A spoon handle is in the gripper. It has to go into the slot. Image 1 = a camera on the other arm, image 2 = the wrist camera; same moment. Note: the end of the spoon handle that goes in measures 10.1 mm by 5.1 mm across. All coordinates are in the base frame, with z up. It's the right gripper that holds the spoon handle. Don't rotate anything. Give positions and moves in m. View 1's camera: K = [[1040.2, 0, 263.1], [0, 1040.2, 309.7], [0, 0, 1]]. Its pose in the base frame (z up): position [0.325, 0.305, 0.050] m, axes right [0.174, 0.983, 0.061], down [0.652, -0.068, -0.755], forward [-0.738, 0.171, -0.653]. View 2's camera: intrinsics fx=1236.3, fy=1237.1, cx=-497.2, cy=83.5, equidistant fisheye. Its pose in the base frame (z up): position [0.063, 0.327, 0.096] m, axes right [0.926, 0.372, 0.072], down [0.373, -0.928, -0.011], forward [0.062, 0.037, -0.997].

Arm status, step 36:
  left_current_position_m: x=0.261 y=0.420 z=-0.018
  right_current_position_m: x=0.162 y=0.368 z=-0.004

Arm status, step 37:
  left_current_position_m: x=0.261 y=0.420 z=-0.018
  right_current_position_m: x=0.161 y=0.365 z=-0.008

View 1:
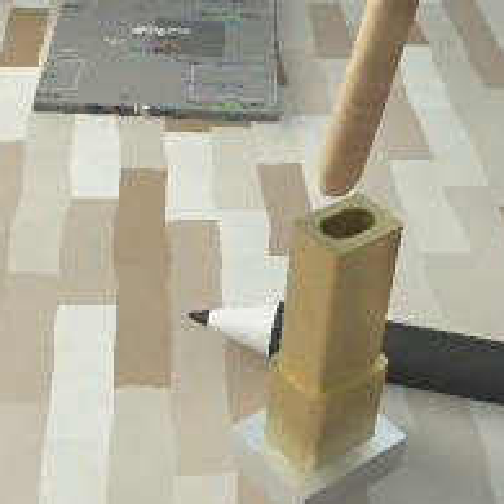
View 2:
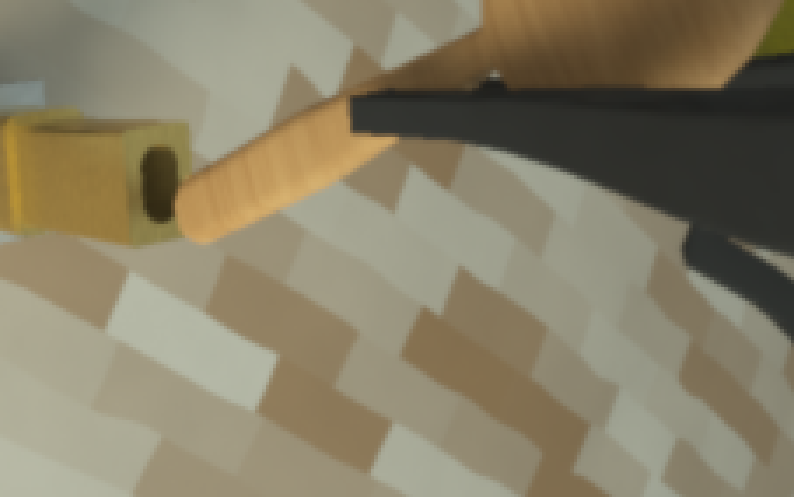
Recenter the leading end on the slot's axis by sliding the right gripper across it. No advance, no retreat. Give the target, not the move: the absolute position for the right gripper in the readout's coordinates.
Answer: x=0.160 y=0.369 z=-0.008
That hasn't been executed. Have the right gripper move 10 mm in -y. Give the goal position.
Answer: x=0.161 y=0.355 z=-0.008
